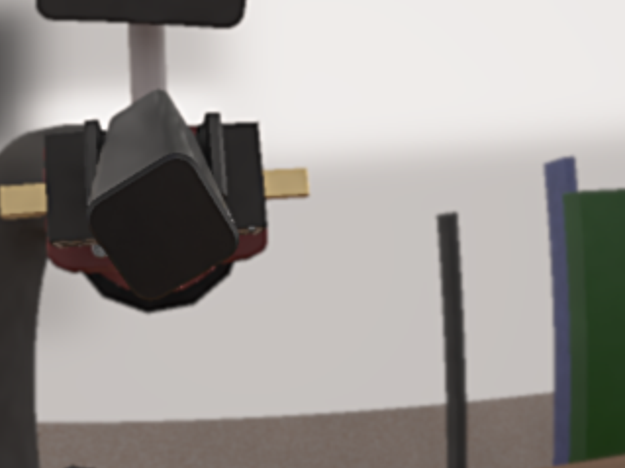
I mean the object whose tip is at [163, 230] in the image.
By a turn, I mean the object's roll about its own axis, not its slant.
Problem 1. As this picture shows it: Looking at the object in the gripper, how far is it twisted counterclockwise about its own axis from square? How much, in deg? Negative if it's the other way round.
+28
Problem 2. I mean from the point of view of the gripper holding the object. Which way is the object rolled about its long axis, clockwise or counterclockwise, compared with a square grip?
clockwise
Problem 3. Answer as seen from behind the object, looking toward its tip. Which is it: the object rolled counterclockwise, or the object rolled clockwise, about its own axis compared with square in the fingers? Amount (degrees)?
clockwise, 28°
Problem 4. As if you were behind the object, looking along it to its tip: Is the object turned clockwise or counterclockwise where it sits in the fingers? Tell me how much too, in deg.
clockwise, 28°
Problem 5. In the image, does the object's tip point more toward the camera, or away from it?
toward
